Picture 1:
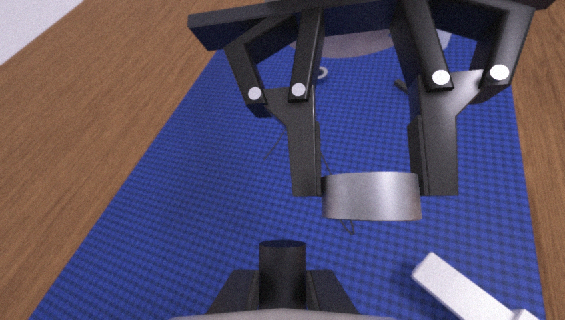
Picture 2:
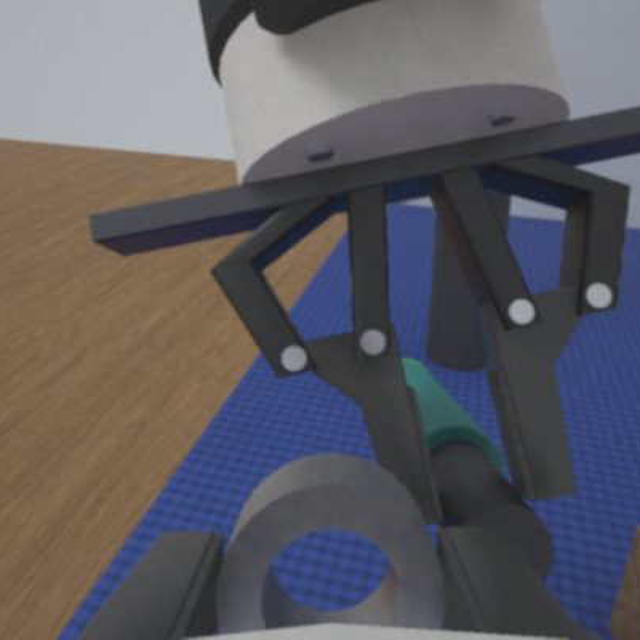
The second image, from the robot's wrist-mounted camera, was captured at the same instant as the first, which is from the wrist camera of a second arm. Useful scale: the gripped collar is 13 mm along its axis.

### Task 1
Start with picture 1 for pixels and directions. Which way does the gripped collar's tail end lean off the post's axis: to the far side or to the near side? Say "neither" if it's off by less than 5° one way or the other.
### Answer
neither
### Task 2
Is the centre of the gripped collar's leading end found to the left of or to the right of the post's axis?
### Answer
right
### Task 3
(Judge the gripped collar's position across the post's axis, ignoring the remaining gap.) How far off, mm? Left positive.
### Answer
-29 mm
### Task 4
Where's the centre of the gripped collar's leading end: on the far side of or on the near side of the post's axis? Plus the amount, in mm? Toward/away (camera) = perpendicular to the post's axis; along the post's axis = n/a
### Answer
7 mm to the near side
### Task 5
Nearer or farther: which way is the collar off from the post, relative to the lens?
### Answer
Nearer
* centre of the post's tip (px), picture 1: (282, 243)
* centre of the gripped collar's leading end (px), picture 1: (368, 217)
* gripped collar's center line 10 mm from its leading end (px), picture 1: (367, 186)
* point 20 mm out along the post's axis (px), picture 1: (282, 187)
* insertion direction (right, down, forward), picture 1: [0.00, 0.99, -0.16]
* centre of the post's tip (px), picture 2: (504, 553)
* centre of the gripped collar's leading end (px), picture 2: (330, 551)
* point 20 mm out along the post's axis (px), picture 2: (548, 626)
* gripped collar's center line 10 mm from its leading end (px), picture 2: (331, 586)
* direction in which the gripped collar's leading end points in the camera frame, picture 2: [-0.02, 0.01, 1.00]
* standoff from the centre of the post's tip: 10 mm
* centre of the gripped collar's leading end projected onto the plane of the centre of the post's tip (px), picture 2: (330, 523)
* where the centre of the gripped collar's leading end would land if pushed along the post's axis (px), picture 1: (370, 249)
